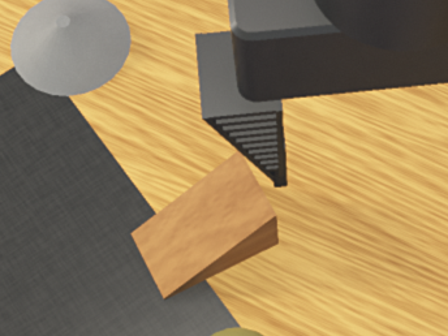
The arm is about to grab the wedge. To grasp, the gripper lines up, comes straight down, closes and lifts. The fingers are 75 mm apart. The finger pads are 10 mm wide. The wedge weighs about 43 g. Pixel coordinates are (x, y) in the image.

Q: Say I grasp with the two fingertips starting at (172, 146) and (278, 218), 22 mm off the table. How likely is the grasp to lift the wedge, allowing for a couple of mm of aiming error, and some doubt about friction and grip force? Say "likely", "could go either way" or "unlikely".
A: unlikely
